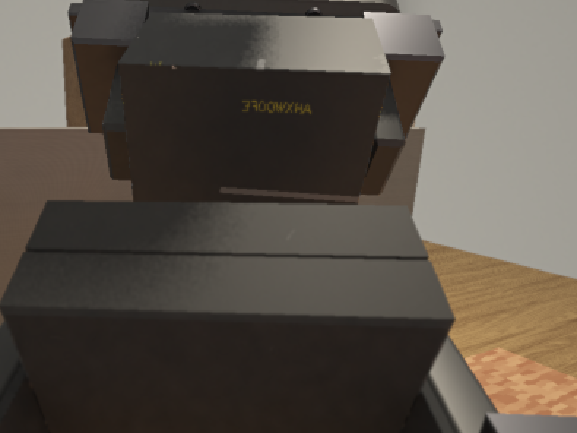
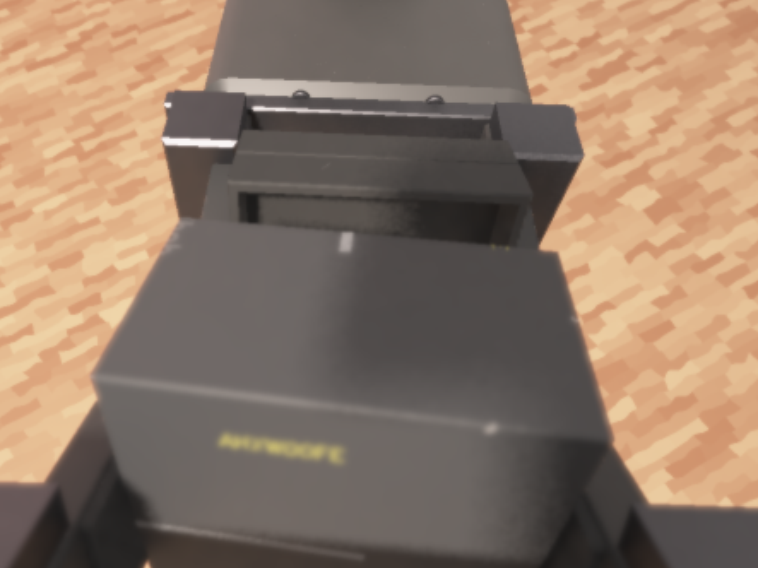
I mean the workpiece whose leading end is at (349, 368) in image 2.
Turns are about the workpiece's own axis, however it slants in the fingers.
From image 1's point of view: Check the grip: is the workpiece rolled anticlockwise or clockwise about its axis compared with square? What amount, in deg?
2.7 degrees anticlockwise
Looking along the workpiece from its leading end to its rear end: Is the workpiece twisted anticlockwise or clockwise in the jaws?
Anticlockwise
